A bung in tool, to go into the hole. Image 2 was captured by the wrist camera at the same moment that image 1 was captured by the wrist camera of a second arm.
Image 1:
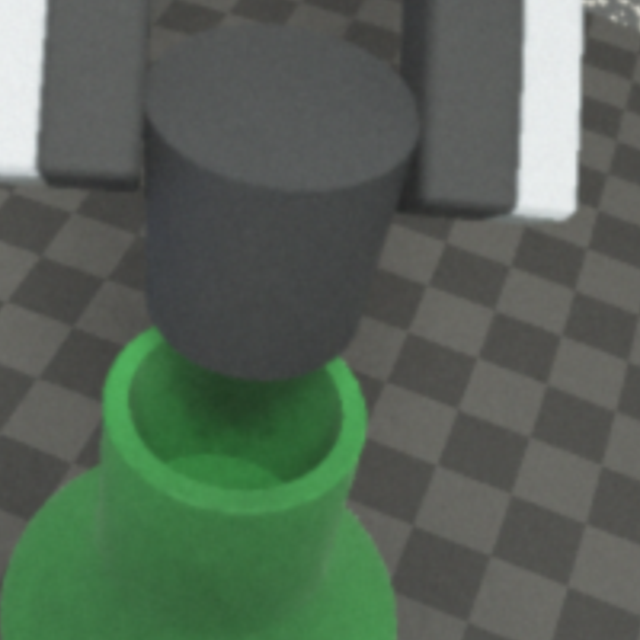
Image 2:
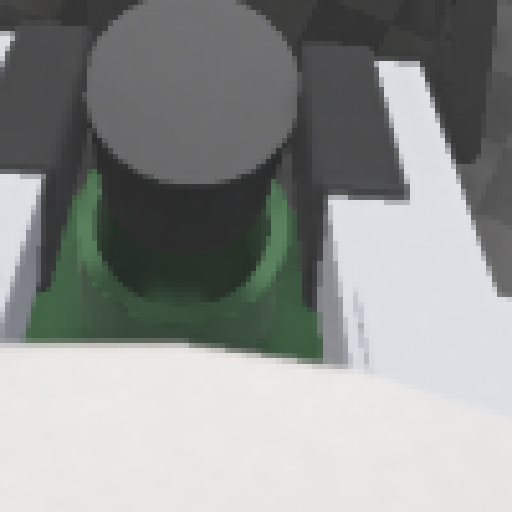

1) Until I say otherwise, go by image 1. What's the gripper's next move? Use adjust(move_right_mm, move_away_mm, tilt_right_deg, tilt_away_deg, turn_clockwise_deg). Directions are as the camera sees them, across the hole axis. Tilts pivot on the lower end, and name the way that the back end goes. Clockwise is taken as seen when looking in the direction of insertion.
adjust(0.0, 0.2, 0, 0, 0)
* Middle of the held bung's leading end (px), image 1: (253, 298)
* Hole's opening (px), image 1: (236, 402)
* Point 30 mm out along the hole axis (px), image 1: (271, 179)
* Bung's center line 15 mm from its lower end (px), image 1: (271, 176)
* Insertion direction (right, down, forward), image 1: [0.00, 0.63, 0.78]
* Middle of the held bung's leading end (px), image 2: (186, 172)
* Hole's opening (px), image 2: (182, 222)
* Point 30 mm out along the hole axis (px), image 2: (189, 122)
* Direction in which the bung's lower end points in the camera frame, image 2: [-0.07, 0.44, 0.90]
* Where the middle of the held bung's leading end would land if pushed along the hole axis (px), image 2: (182, 221)
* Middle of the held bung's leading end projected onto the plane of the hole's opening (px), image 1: (236, 404)
